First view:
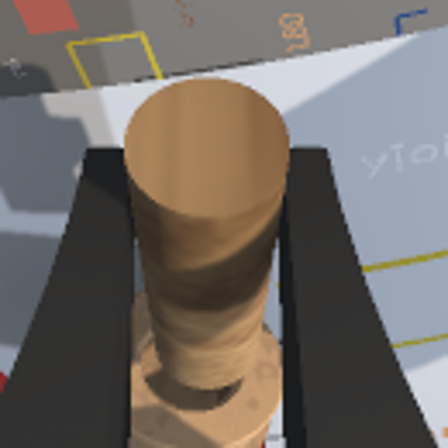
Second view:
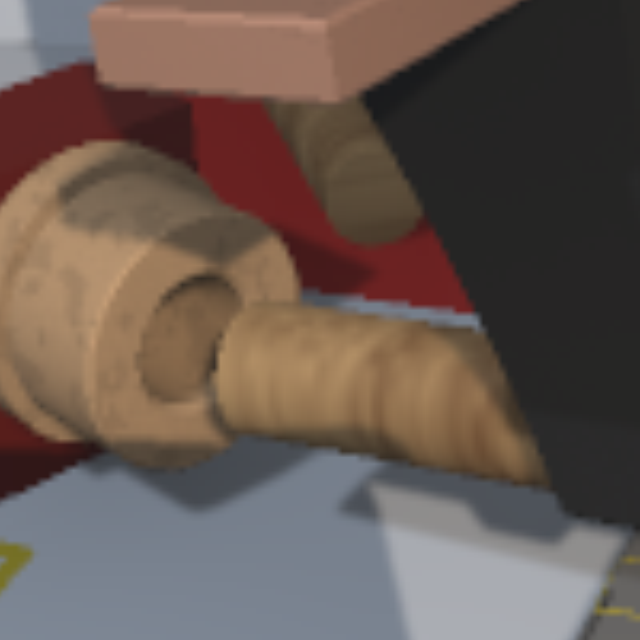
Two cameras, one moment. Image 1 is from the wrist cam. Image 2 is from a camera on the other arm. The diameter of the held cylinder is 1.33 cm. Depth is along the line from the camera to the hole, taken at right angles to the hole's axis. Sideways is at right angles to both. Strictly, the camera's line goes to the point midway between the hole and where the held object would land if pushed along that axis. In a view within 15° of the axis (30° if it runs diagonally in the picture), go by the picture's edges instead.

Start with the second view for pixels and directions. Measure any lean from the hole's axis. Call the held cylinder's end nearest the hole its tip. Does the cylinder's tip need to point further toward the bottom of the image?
No
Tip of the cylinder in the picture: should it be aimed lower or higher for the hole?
higher
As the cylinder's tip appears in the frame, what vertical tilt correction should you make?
Tip tilted up
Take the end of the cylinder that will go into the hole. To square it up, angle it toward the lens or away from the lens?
Away from the lens
